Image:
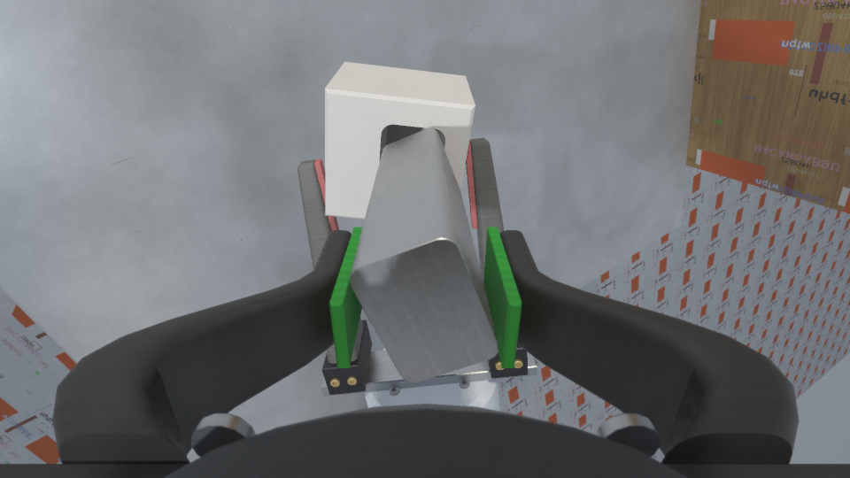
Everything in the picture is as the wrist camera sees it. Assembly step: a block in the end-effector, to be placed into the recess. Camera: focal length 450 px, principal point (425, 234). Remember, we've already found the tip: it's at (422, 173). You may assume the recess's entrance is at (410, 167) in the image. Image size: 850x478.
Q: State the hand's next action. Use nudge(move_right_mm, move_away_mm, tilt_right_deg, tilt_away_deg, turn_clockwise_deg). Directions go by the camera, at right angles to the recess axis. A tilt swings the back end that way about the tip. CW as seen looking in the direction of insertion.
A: nudge(-4.5, 0.1, -1, 6, 28)
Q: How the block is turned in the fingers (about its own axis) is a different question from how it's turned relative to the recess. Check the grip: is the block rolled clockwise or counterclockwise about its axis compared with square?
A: Counterclockwise
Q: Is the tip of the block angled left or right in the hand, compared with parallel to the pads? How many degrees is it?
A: Left, 1 deg
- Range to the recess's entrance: 16.6 cm
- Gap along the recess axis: 5.4 mm
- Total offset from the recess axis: 4.5 mm
